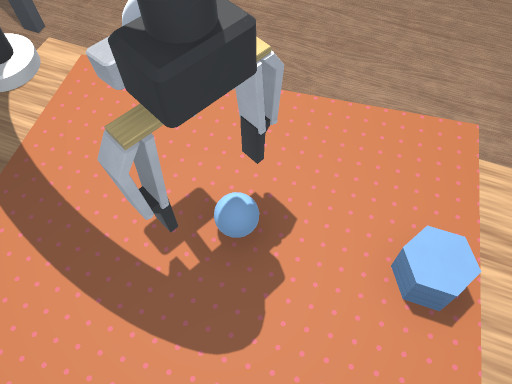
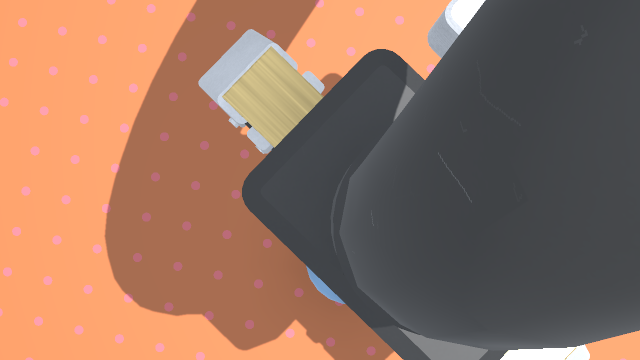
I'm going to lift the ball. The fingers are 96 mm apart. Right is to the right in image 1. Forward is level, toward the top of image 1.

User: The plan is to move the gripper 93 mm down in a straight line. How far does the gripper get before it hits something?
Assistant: About 61 mm
